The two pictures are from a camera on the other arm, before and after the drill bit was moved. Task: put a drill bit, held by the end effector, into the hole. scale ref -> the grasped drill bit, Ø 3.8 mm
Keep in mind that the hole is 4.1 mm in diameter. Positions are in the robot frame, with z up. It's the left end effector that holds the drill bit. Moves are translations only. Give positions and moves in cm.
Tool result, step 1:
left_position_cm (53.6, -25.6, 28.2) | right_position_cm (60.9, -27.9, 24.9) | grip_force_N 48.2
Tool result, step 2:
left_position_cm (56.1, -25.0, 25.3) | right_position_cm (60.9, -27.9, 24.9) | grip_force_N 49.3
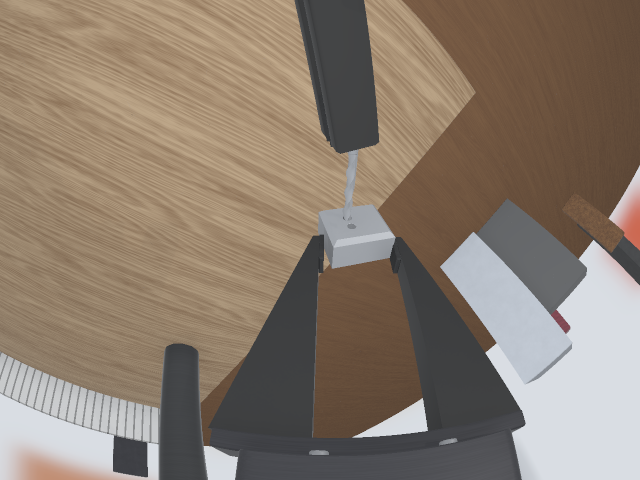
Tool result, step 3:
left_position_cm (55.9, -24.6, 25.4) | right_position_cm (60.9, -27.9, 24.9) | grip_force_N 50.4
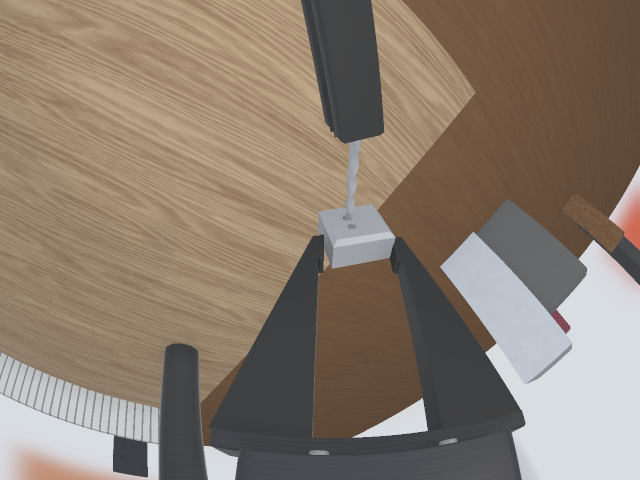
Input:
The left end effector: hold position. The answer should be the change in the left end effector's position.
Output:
(0.0, 0.0, 0.0)
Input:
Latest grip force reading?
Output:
50.4 N
